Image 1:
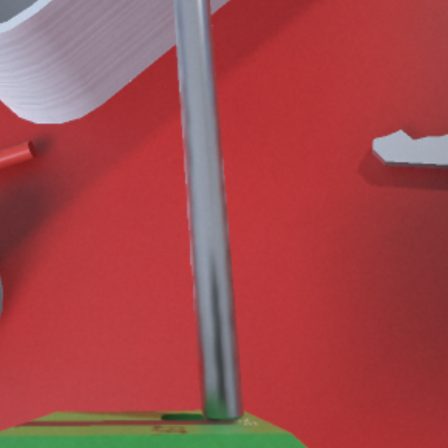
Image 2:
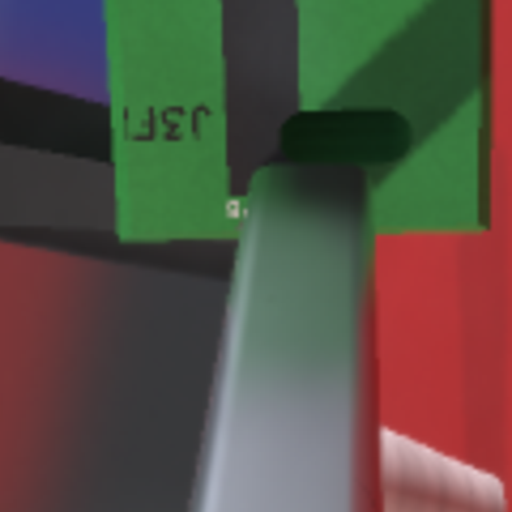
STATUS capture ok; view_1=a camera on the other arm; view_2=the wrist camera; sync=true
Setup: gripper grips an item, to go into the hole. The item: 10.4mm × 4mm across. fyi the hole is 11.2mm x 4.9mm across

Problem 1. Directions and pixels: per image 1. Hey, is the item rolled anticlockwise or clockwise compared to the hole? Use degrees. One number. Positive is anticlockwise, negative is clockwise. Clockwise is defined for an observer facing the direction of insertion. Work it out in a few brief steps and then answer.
Across its tip, its midline runs from (203, 415) to (240, 413)
Matched to the hole, that would run from (203, 415) to (240, 413)
So it's rolled about 0°
Answer: 0

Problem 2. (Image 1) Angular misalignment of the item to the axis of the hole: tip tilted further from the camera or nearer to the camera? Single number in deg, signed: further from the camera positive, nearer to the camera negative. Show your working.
If it were straight, the item would be seen about 86° from end-on
It's seen about 83° from end-on
Its rear end leans 86 - 83 = 3° nearer to the camera, so its tip points further from the camera
Answer: 3

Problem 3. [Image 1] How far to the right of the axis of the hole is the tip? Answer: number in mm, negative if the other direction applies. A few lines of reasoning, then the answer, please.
Tip at (221, 414), hole at (182, 417)
Gap along the axis ≈ 0.4 mm
Pushed straight in, it lands at (221, 418)
Its miss has a component of 39.0 px to the right
Scale that way ≈ 9.02 px/mm
Offset = 39.0 / 9.02 = 4.3 mm
Answer: 4.3

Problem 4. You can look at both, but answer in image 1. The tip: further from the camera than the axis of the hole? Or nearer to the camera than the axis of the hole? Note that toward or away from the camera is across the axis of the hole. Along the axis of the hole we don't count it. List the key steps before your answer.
Image 1: tip at (221, 414), hole at (182, 417)
Image 2: tip at (311, 186), hole at (345, 137)
Let g be the gap along the axis, d the offset away from image 1's camera, and s the offset to the right in image 1
s ≈ 4.3 mm
In image 1 it looks 0.2 mm out along the axis: 1.0 g + 0.07 d = 0.2
In image 2 it looks -3.3 mm across the axis (right is positive): 0.99 d - 0.15 s = -3.3
Solving: g = 0.4 mm, d = -2.7 mm
Answer: Nearer

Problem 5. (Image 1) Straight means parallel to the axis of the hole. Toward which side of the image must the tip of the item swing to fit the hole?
Left

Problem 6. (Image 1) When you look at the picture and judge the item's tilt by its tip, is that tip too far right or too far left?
The tip is too far right.
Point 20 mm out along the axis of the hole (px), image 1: (180, 245)
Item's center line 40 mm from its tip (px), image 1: (196, 76)
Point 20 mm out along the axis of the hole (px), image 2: (357, 243)
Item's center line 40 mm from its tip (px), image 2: (292, 435)
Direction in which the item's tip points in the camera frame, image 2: [0.04, -0.22, 0.98]
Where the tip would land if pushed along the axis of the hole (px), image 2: (311, 184)

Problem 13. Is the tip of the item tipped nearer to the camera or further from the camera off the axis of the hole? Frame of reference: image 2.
Further

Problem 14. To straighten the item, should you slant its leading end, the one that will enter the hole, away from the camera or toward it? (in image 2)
toward
